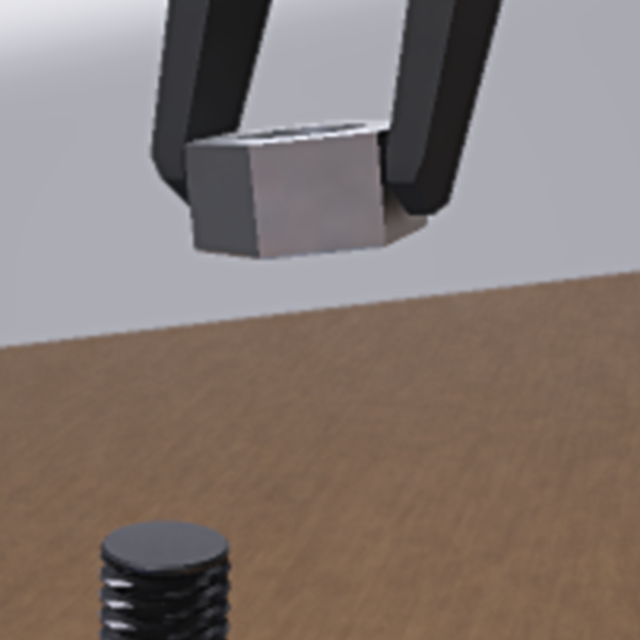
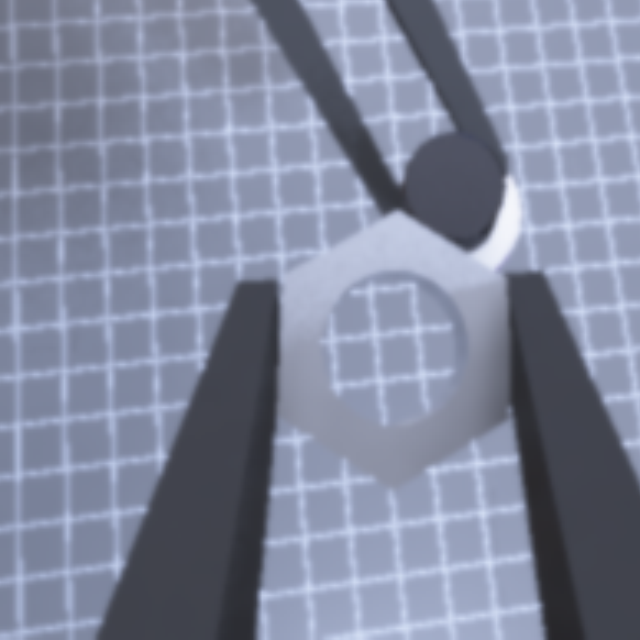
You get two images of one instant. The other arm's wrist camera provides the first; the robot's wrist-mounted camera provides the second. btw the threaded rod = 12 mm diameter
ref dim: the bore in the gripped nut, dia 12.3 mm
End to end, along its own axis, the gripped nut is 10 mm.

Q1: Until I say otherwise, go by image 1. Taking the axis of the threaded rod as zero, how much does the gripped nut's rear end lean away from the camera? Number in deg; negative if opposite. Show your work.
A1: If it were straight, the gripped nut would be seen about 82° from end-on
It's seen about 82° from end-on
Its rear end leans 82 - 82 = 0°
Answer: 0
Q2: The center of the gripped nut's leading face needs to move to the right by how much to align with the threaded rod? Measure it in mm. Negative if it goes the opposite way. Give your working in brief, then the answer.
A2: Leading end at (311, 239), threaded rod at (165, 542)
Gap along the axis ≈ 25.6 mm
Pushed straight on, it lands at (303, 498)
Its miss has a component of 136.3 px to the right
Scale that way ≈ 10.72 px/mm
Offset = 136.3 / 10.72 = 12.7 mm
Answer: -12.7
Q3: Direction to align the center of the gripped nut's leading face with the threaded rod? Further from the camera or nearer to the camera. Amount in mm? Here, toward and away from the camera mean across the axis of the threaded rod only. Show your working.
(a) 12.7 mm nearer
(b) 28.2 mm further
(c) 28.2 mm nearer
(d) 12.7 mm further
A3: Leading end at (311, 239), threaded rod at (165, 542)
Gap along the axis ≈ 25.6 mm
Pushed straight on, it lands at (303, 498)
Its miss has a component of 47.3 px further from the camera
Scale that way ≈ 3.72 px/mm
Offset = 47.3 / 3.72 = 12.7 mm
Answer: a
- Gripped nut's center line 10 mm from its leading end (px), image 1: (301, 133)
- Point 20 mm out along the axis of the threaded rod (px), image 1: (168, 321)
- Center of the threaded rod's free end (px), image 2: (454, 184)
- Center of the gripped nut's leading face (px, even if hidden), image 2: (388, 350)
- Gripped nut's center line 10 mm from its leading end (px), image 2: (395, 346)
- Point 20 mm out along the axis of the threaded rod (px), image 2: (452, 165)
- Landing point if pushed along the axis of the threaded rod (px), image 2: (400, 346)
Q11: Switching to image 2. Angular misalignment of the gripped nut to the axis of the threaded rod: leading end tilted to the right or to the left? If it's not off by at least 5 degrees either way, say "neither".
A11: Left
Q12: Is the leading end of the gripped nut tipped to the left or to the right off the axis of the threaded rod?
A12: Left
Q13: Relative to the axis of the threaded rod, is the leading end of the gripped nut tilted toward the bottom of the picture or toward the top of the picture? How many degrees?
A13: Down, 3 degrees
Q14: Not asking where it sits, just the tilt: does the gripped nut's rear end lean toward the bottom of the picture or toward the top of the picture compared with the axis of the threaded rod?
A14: Up
